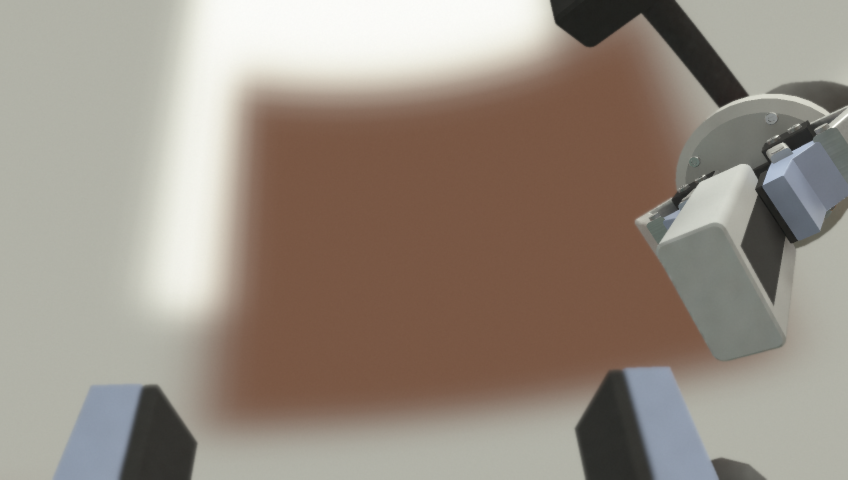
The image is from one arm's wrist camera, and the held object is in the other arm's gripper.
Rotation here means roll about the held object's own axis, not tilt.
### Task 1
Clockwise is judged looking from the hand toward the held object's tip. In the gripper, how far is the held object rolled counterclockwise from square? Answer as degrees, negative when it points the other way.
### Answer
4.4
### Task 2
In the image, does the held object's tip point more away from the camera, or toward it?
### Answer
toward
